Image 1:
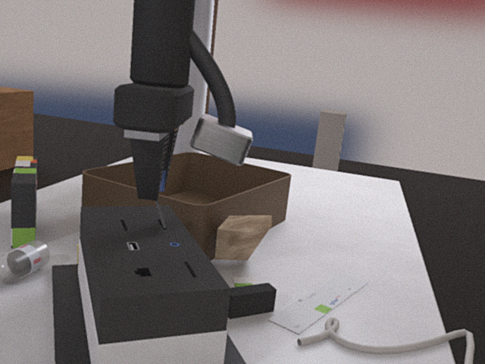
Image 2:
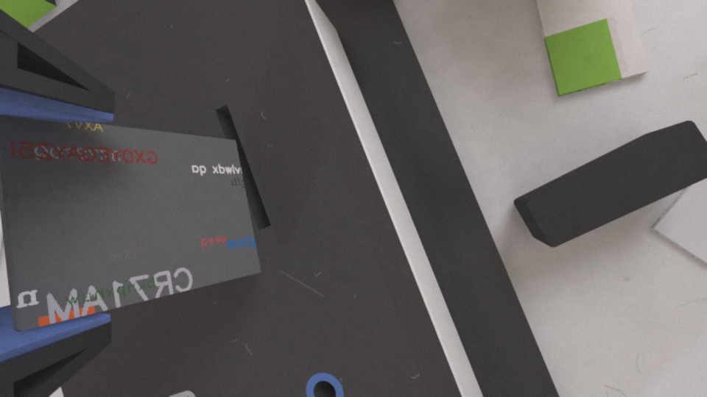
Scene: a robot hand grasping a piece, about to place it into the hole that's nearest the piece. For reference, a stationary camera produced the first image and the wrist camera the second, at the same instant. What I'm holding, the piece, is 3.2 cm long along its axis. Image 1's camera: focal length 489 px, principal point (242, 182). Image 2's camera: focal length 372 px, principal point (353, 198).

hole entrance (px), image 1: (161, 224)
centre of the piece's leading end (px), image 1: (163, 224)
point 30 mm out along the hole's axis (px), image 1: (164, 188)
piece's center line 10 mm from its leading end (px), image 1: (159, 212)
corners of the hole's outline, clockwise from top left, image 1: (157, 219), (160, 219), (166, 229), (163, 229)
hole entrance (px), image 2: (242, 166)
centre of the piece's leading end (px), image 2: (245, 206)
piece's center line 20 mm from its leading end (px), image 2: (123, 213)
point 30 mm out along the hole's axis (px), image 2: (92, 146)
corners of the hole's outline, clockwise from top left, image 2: (215, 110), (226, 104), (271, 225), (258, 230)
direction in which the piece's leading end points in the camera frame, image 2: [0.58, -0.03, 0.82]
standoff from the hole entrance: 3 mm
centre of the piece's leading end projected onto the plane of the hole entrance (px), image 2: (254, 205)
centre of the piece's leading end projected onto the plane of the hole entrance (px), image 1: (163, 227)
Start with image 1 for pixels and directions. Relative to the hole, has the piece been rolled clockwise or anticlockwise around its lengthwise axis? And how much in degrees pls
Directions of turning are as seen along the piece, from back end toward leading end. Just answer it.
7° clockwise
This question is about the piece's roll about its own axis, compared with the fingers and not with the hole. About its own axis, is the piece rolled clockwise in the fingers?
no
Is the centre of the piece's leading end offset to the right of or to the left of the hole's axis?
right
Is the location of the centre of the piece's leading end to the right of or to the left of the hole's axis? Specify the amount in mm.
1 mm right
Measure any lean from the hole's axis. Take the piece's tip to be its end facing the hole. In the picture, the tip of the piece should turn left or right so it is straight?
left
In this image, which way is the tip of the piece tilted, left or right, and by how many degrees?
Right, 20 degrees
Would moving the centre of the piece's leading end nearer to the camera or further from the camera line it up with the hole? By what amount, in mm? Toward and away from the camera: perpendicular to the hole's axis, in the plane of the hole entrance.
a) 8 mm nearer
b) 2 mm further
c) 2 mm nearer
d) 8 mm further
d
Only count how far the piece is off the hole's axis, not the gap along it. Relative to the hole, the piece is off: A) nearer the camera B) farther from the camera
A
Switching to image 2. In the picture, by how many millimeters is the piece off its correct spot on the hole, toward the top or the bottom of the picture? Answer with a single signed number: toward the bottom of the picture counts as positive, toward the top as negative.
+7 mm
